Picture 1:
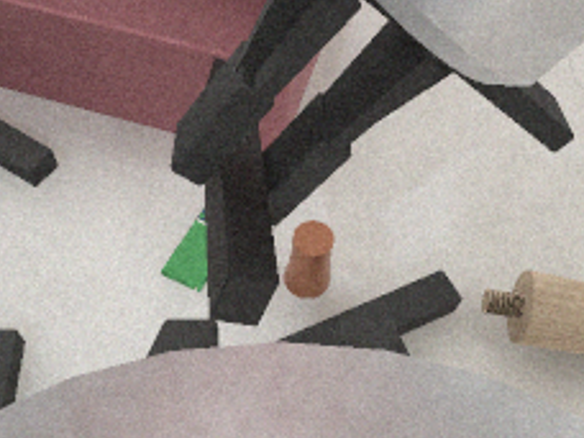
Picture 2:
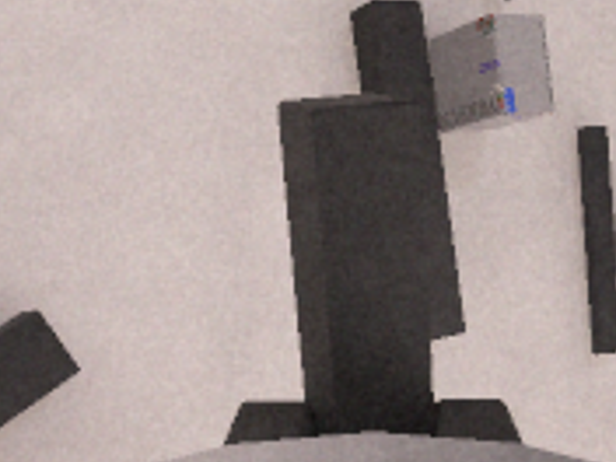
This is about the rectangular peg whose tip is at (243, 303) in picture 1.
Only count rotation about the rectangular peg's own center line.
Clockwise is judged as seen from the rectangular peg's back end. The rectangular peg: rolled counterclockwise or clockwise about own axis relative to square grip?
clockwise
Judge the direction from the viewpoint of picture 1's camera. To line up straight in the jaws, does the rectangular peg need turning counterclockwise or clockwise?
clockwise
